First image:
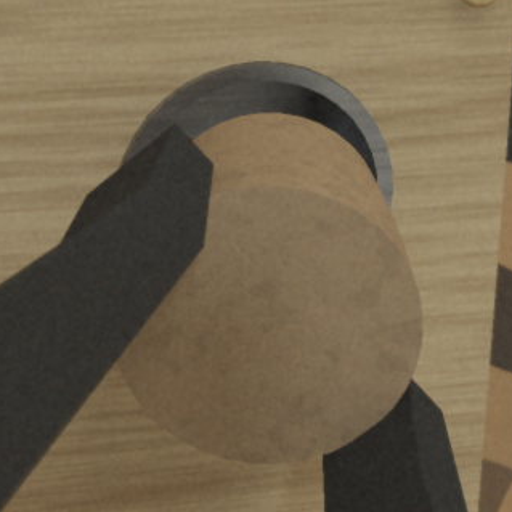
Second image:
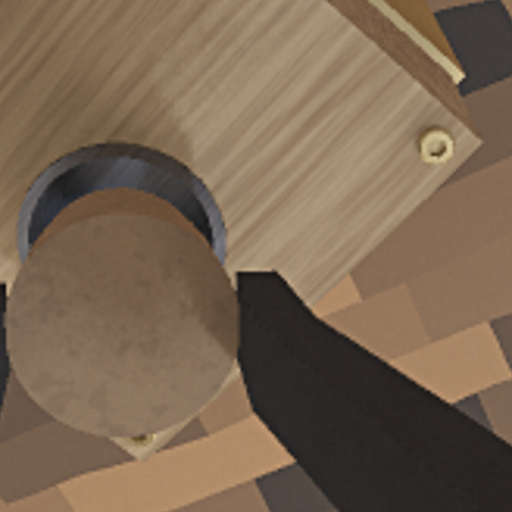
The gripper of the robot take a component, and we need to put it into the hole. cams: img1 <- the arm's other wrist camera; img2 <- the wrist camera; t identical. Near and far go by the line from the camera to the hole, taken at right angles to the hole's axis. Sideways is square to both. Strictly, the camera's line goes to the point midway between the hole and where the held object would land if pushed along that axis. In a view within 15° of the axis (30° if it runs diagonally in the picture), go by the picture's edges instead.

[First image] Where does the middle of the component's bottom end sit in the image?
(269, 219)

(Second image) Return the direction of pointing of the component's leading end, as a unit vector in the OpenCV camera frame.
[0.07, -0.29, 0.95]

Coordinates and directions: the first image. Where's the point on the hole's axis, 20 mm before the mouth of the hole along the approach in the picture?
(295, 264)

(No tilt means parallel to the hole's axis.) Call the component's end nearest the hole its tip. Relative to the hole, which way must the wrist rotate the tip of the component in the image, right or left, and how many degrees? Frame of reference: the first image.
Left, 12.3 degrees

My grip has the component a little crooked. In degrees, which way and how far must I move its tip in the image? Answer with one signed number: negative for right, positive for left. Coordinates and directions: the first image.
12.3°

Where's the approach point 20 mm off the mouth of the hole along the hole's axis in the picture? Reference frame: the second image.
(104, 301)

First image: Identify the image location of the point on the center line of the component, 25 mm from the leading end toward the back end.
(267, 311)

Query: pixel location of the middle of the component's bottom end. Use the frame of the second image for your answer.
(120, 269)

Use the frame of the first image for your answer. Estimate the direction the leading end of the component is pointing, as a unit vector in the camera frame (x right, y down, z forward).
[0.00, -0.41, 0.91]

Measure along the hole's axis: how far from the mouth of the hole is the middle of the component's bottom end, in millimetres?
8.6 mm

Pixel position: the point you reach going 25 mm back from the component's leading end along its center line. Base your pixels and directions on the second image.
(122, 319)

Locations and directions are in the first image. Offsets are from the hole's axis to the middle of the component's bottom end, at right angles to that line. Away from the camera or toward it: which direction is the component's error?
Toward the camera.

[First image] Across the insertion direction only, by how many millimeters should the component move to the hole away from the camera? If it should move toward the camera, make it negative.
+1.1 mm

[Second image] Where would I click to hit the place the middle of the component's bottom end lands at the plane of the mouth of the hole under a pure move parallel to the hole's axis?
(126, 246)

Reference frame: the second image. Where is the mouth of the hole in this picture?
(120, 244)

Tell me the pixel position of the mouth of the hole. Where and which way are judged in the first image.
(257, 201)

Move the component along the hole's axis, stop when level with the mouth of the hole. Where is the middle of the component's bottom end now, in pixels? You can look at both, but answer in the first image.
(254, 193)

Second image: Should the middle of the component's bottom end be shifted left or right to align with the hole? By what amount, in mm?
left, 1.1 mm

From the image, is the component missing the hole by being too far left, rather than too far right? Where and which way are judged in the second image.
No

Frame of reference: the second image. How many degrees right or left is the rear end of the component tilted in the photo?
4.8° right.

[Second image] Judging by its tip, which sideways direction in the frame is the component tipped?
Left
